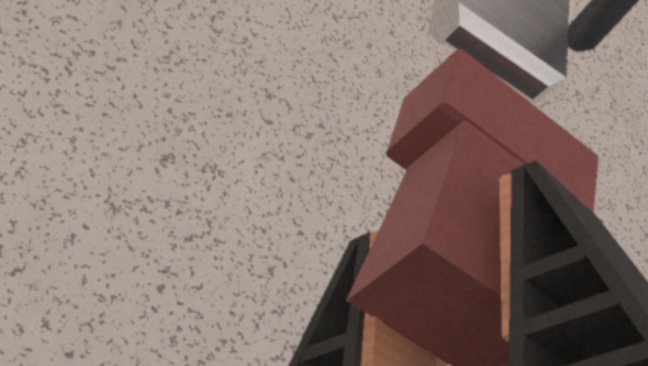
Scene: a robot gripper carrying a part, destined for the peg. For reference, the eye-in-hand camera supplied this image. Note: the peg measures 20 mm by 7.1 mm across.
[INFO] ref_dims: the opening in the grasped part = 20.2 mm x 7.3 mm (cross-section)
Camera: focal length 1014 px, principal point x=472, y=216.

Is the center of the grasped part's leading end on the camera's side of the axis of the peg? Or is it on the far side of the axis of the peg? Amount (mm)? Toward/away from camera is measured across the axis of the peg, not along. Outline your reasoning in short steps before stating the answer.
Leading end at x=502, y=128, peg at x=497, y=63
Gap along the axis ≈ 11.4 mm
Pushed straight on, it lands at x=507, y=73
Its miss has a component of 8.9 px away from the camera
Scale that way ≈ 5.38 px/mm
Offset = 8.9 / 5.38 = 1.7 mm
Answer: Far side, 1.7 mm
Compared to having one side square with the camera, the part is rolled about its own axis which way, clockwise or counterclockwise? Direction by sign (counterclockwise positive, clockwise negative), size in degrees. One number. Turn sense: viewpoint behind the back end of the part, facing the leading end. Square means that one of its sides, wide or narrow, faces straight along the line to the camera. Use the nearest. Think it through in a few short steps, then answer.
Across its leading end, its midline runs from x=429, y=73 to x=569, y=179
Square to the camera, that would run from x=410, y=109 to x=594, y=147
So it's rolled about 32° clockwise
Answer: -32
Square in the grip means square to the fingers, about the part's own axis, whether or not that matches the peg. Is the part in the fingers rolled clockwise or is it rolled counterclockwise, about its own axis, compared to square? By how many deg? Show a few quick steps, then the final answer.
Across its leading end, its midline runs from x=429, y=73 to x=569, y=179
Square in the fingers, that would run from x=447, y=61 to x=551, y=189
So it's rolled about 15° counterclockwise
Answer: Counterclockwise, 15°
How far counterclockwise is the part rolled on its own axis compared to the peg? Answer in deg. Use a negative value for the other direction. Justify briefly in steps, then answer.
Across its leading end, its midline runs from x=429, y=73 to x=569, y=179
Matched to the peg, that would run from x=428, y=74 to x=571, y=178
So it's rolled about 1° clockwise
Answer: -1
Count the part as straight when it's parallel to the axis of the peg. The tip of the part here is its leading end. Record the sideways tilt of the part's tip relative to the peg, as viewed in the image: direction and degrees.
Right, 4°
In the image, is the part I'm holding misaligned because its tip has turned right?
Yes
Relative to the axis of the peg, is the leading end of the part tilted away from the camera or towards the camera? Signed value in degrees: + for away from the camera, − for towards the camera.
3
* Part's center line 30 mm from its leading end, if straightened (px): x=485, y=305
